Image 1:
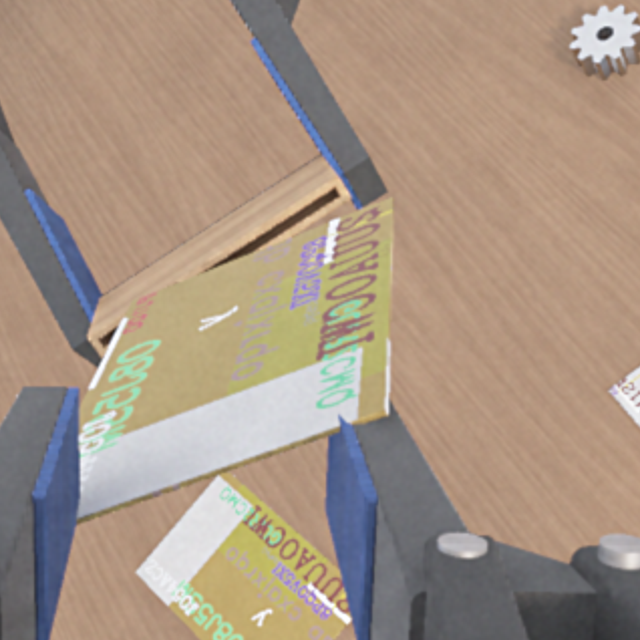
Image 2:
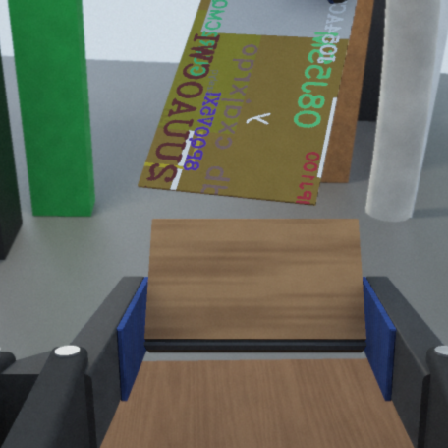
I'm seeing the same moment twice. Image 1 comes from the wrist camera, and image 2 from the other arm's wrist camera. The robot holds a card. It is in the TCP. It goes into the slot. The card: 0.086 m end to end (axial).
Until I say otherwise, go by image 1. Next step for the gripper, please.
Tilt the card's rear end 8.1° right and 9.5° up in the image, pivoting on its tip. Twist it 8.3° counterclockwise, as seen from its rear end. Shift the card 7.7 mm left and 4.8 mm down in the image. Then guide it straight in.
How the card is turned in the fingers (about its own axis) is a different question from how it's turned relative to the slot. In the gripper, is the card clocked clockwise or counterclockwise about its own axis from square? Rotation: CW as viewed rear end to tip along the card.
Counterclockwise
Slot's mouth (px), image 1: (218, 268)
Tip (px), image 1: (259, 252)
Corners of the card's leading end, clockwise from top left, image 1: (138, 298), (385, 199), (387, 203), (140, 302)
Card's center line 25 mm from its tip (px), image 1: (244, 302)
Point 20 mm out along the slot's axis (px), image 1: (219, 290)
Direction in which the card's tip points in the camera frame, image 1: [0.11, -0.41, 0.90]
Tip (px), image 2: (223, 195)
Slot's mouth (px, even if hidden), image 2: (255, 222)
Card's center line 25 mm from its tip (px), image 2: (242, 128)
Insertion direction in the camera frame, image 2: [0.00, 0.93, -0.37]
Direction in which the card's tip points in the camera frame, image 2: [-0.21, 0.88, -0.42]
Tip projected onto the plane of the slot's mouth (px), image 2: (223, 222)
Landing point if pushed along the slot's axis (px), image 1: (257, 244)
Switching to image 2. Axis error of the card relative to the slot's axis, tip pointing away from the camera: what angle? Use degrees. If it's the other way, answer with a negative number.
-3.4
